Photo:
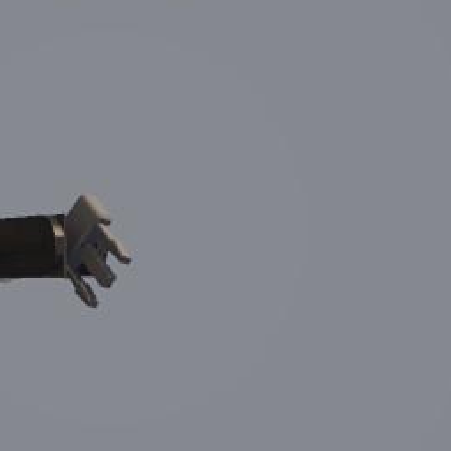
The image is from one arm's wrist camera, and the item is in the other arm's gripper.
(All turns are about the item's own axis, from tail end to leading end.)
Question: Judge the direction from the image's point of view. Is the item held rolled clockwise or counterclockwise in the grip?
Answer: clockwise
